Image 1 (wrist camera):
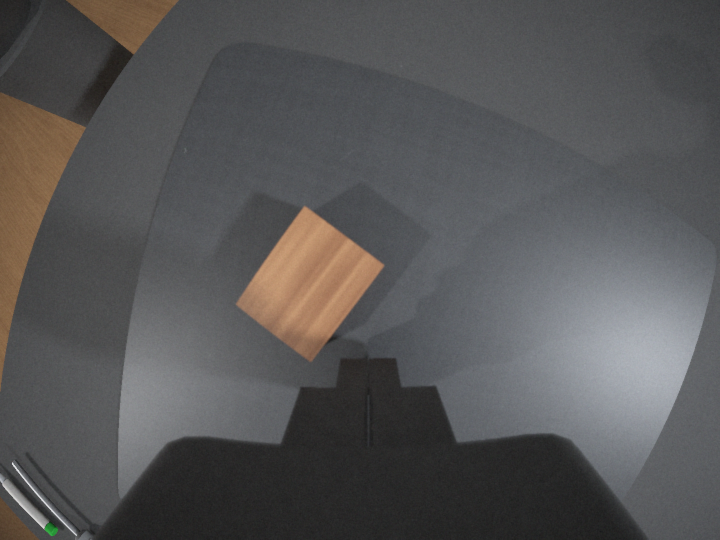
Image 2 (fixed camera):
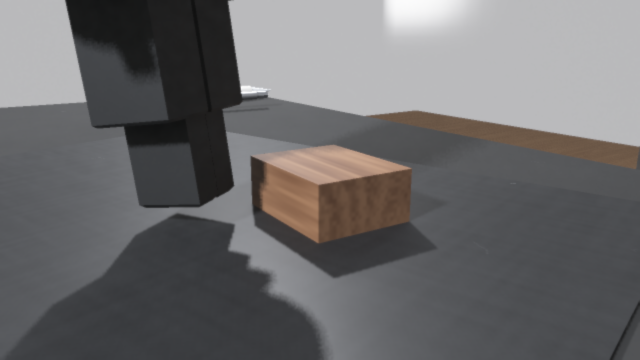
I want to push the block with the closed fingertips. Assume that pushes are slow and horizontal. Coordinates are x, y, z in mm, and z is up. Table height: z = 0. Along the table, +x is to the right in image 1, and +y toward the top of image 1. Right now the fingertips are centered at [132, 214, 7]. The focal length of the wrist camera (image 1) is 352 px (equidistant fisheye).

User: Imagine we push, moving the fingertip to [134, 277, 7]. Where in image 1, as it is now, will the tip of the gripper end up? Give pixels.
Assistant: [374, 228]

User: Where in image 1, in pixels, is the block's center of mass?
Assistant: [310, 283]

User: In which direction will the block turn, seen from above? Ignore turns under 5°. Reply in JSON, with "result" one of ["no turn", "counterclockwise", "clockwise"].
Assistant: {"result": "counterclockwise"}

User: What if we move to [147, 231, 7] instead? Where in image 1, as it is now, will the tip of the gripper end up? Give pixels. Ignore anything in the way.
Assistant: [407, 343]

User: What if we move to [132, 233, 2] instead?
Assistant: [368, 336]
